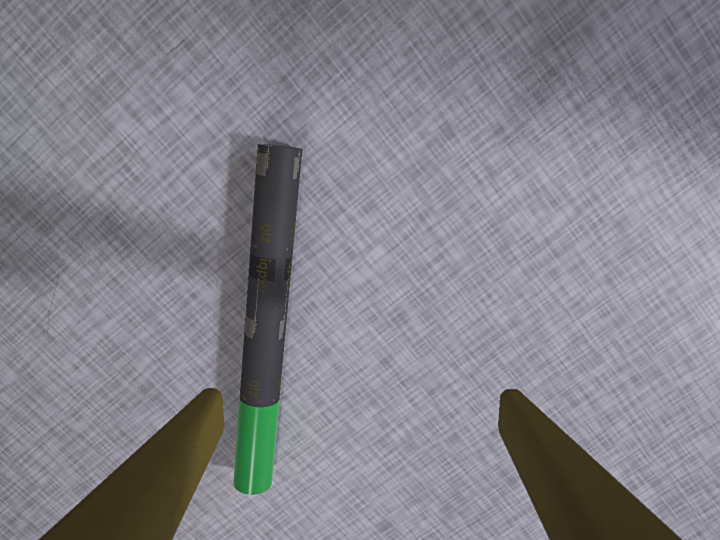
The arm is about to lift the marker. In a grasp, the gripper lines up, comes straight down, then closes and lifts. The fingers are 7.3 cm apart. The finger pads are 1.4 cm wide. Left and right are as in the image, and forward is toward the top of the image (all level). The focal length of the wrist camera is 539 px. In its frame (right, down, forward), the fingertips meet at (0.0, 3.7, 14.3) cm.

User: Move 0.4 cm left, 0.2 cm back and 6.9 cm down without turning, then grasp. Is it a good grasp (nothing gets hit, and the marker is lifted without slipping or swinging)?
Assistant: No

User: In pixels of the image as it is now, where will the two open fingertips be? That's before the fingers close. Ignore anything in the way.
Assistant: (258, 325) and (444, 326)

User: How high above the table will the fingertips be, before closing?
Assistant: 0.9 cm

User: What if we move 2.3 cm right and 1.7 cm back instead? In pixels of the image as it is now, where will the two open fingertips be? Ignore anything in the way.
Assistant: (313, 466) and (580, 467)

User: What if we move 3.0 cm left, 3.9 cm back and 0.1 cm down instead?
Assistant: (126, 532) and (383, 532)
